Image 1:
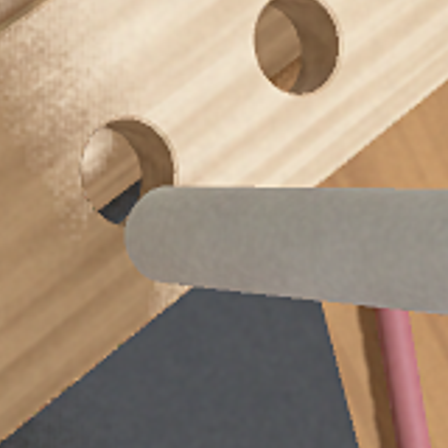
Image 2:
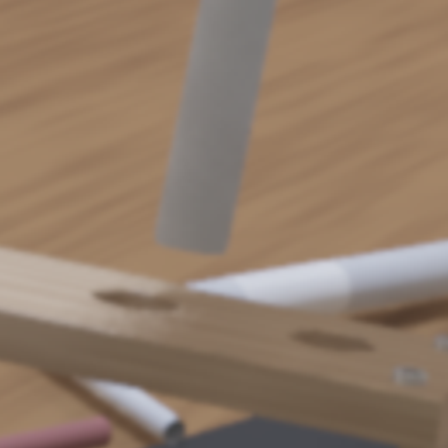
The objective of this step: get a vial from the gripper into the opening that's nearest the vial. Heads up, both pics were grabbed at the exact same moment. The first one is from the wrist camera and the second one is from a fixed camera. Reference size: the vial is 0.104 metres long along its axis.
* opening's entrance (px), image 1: (130, 172)
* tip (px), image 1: (160, 234)
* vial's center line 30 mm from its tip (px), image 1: (393, 248)
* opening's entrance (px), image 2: (136, 299)
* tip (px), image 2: (189, 248)
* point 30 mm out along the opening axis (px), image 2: (174, 65)
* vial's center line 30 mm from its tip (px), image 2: (235, 15)
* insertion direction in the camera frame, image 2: [-0.17, 0.98, 0.08]
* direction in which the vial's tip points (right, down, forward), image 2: [-0.19, 0.98, -0.02]
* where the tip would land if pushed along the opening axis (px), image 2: (181, 299)
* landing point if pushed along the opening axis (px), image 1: (124, 237)
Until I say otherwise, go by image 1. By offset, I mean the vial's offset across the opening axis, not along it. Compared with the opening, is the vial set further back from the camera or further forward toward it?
Further forward
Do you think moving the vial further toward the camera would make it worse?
Yes
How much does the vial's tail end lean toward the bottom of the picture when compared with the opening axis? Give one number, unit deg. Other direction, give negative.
5
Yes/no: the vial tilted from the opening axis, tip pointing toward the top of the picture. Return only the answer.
yes
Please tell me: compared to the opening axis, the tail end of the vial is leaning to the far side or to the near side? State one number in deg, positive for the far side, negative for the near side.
2
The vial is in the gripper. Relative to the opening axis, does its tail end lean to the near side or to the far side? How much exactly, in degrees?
far side, 2 degrees
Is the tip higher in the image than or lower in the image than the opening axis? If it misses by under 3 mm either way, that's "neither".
lower
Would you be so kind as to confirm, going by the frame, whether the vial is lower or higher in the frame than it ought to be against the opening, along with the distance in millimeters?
Lower, 7 mm
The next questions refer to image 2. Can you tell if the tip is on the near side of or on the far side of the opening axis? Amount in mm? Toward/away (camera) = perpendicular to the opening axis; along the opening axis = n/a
far side, 4 mm
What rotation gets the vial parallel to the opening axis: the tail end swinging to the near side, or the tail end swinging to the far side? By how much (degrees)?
near side, 5 degrees
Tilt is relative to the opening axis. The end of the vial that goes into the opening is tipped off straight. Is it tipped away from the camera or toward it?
toward
